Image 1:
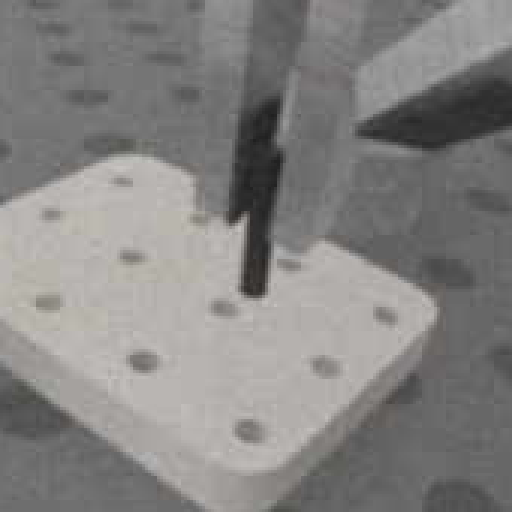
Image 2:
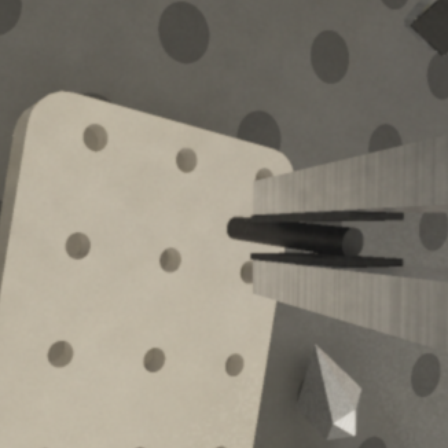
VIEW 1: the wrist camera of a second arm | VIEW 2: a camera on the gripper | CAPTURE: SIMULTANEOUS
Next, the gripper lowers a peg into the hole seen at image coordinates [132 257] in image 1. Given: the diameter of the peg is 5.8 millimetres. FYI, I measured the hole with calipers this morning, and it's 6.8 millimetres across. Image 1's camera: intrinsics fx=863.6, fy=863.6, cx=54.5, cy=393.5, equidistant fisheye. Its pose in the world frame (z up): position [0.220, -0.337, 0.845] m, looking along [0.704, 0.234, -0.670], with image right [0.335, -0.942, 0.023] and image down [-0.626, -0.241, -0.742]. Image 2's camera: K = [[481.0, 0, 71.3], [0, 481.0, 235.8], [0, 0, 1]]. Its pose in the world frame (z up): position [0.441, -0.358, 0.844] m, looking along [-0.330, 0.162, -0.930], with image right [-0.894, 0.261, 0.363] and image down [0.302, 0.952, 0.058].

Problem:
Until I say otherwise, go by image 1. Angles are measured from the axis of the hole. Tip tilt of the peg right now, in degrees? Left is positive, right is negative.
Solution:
-3°
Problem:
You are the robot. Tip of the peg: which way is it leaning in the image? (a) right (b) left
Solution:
a
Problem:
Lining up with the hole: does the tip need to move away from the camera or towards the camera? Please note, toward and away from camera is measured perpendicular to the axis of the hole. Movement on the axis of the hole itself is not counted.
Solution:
away
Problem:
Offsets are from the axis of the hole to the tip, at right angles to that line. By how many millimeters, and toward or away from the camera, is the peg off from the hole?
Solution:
27.8 mm toward the camera.
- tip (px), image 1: (252, 290)
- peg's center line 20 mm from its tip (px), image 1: (263, 203)
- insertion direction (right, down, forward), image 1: [-0.02, 0.74, 0.67]
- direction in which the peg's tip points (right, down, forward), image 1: [0.03, 0.74, 0.67]
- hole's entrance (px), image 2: (154, 360)
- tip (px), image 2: (235, 227)
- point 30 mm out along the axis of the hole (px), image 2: (228, 402)
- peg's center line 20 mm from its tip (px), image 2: (303, 236)
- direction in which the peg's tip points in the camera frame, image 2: [-0.39, -0.11, 0.91]
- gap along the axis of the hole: 14.1 mm
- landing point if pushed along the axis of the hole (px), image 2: (200, 225)
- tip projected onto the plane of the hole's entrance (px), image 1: (241, 346)
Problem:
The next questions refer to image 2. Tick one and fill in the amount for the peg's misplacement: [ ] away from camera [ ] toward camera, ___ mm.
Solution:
Away from camera, 2.7 mm
